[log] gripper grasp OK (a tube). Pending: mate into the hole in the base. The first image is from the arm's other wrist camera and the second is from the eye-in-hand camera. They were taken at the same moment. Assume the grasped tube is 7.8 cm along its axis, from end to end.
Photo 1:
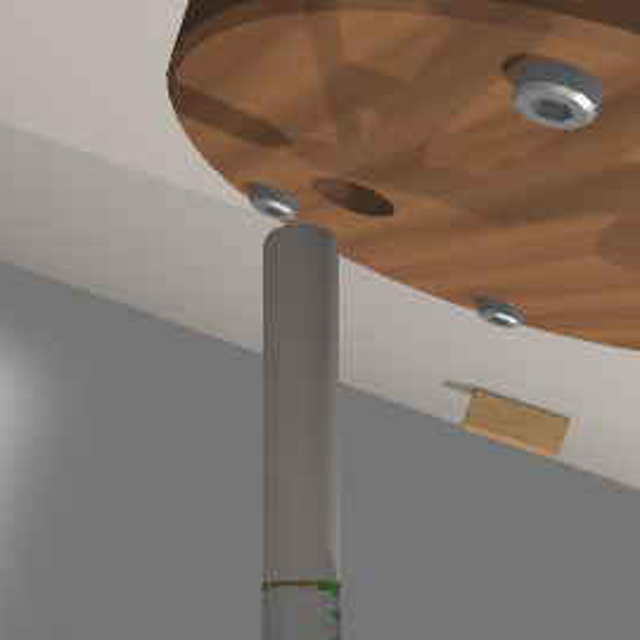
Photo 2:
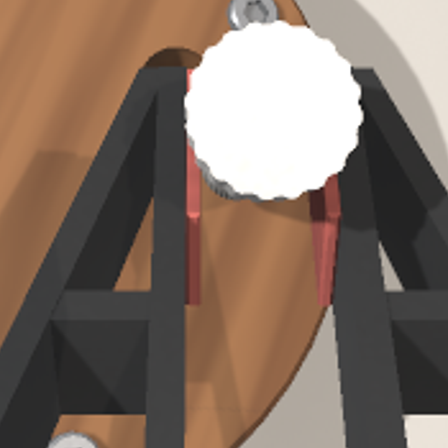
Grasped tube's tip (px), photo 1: (300, 238)
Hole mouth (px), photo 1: (352, 197)
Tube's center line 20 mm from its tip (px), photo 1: (300, 414)
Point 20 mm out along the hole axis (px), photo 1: (298, 353)
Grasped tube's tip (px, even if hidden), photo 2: (236, 163)
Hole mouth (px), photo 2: (179, 88)
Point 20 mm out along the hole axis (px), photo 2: (235, 46)
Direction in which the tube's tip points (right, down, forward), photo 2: [0.00, 0.21, 0.98]
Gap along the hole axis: 9 mm
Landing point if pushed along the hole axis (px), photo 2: (209, 178)
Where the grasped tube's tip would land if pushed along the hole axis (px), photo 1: (328, 156)
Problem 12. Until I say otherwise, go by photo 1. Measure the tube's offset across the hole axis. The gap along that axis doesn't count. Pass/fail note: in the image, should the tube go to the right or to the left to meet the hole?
To the right
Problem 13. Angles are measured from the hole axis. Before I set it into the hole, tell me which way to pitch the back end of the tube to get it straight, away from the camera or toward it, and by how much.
Away from the camera by 10°
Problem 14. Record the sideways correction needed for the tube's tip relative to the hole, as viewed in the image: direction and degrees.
Right, 19°
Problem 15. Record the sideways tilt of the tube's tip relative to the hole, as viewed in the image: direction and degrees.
Left, 19°
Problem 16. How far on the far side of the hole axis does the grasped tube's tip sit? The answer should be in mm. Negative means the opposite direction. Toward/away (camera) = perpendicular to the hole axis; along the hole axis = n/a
-11
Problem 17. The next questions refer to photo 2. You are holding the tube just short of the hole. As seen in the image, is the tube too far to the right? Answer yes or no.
Yes
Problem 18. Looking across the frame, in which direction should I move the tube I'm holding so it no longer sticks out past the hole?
To the left.
